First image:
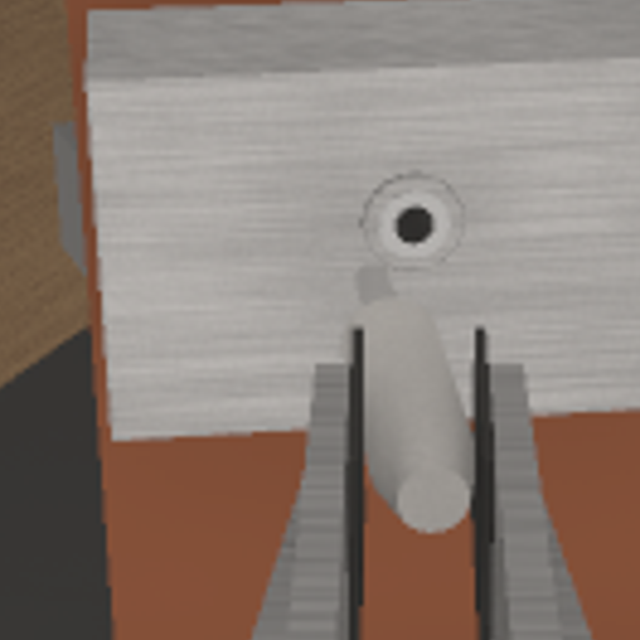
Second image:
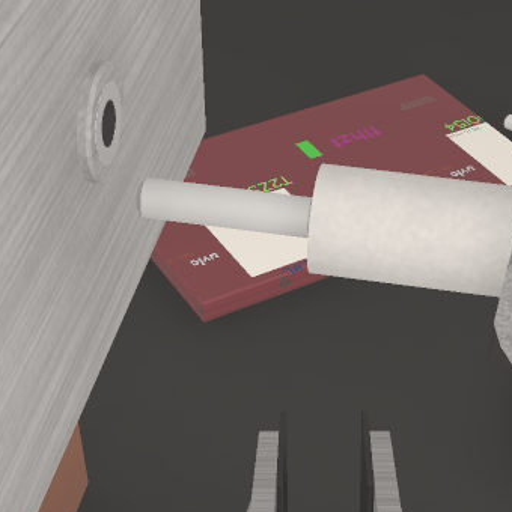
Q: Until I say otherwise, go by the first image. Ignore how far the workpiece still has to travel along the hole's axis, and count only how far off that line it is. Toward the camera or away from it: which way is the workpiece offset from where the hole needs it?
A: Away
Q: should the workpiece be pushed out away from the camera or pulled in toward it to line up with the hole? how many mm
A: pulled in toward the camera, 2.7 mm
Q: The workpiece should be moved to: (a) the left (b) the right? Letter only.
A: b
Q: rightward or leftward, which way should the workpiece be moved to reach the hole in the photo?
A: rightward
